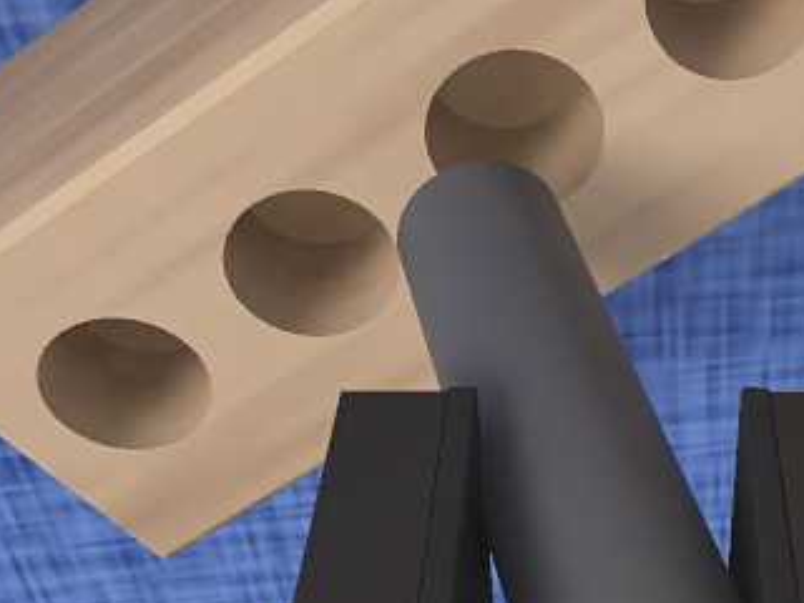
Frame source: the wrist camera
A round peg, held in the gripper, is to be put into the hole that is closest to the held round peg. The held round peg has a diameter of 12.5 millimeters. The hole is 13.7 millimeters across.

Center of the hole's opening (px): (515, 134)
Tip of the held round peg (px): (480, 234)
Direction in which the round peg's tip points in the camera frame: [-0.31, -0.67, 0.67]

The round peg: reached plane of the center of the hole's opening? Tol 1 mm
No
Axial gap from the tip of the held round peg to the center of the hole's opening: 7 mm
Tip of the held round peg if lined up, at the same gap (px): (522, 182)
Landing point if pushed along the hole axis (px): (476, 185)

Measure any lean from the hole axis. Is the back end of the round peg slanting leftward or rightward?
It slants rightward.

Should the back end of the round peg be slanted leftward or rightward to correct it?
It should be slanted leftward.

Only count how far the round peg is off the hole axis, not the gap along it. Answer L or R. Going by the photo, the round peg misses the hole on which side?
L

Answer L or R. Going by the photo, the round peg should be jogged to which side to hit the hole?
R

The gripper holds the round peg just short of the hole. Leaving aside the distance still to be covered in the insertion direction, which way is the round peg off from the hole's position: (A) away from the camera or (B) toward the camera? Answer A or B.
A

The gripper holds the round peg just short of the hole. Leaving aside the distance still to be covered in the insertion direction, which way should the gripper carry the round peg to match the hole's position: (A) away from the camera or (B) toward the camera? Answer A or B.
B

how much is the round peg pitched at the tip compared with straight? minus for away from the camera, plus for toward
+2.0°
